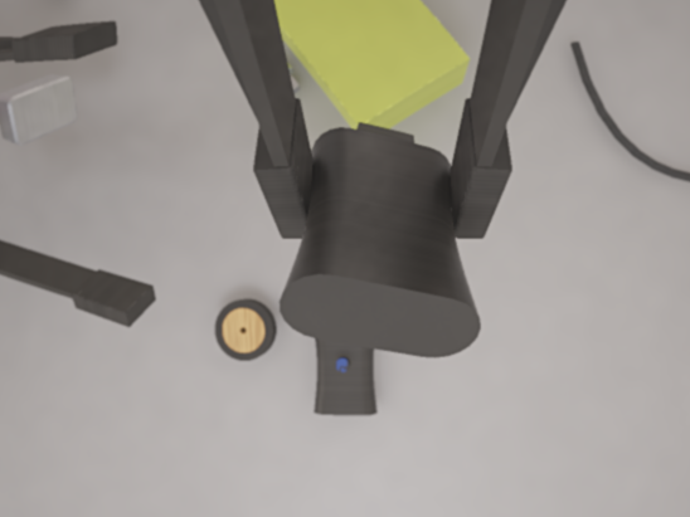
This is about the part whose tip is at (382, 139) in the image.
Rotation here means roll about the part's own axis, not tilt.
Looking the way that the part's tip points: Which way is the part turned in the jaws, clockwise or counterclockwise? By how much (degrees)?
Clockwise, 15 degrees
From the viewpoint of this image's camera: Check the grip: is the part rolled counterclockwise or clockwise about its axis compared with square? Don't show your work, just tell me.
Clockwise
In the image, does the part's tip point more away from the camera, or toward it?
Away
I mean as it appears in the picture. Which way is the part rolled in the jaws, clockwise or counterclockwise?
Clockwise
